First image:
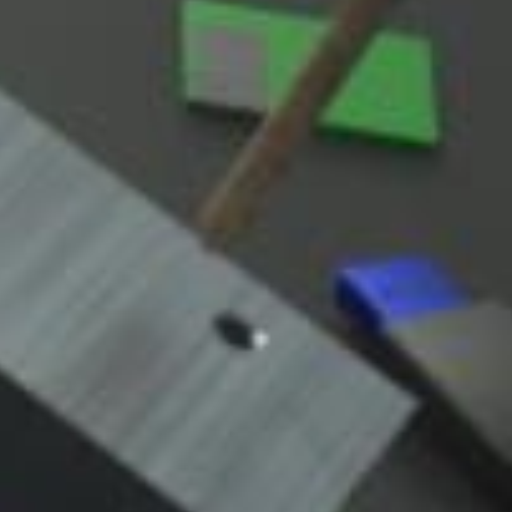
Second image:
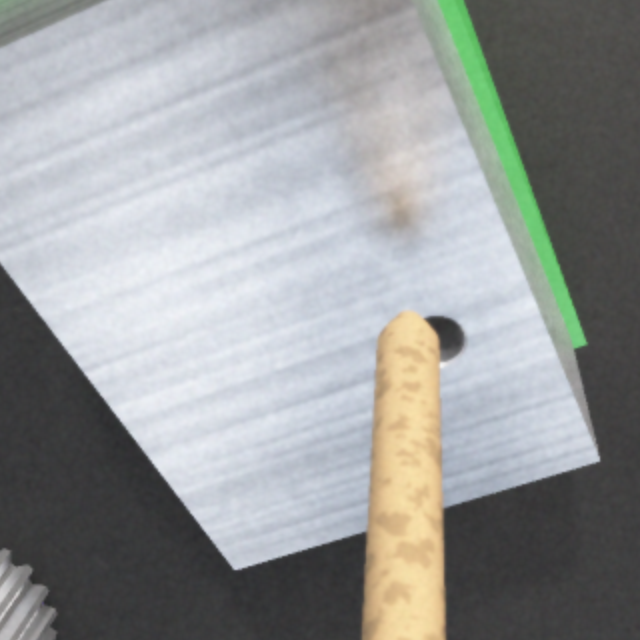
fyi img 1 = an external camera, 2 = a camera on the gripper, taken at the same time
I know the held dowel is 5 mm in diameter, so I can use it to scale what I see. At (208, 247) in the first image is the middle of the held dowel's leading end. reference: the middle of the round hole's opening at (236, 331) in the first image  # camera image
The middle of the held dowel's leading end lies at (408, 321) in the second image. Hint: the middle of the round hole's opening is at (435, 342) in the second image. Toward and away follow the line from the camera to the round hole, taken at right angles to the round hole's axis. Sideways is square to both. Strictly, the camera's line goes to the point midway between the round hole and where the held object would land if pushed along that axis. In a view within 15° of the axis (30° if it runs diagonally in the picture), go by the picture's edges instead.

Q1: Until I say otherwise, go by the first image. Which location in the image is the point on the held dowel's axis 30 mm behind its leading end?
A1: (331, 61)
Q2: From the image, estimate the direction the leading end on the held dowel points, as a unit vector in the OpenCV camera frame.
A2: [-0.37, 0.72, 0.58]
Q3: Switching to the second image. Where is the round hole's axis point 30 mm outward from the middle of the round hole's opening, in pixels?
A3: (456, 606)
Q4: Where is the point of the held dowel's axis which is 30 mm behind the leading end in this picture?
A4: (403, 620)
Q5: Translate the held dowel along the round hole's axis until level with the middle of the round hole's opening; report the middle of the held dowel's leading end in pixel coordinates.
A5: (406, 276)
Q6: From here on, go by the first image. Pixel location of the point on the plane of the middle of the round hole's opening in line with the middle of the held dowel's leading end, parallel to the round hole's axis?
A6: (181, 287)
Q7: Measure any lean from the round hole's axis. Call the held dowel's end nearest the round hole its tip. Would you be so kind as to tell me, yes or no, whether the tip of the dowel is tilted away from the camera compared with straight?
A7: Yes
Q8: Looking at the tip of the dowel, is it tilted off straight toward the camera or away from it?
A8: Away
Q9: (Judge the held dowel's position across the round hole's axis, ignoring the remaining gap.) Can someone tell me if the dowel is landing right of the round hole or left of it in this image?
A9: It's landing left of it.
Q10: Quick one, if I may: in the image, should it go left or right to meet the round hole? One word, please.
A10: right
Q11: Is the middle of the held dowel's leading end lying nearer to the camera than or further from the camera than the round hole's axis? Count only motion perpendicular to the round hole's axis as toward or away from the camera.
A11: further
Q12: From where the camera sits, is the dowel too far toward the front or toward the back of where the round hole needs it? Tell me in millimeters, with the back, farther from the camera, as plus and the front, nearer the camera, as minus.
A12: +1 mm
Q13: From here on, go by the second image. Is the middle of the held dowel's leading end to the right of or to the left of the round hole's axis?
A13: left
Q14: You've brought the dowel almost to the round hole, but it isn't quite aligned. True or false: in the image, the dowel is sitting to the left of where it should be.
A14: True
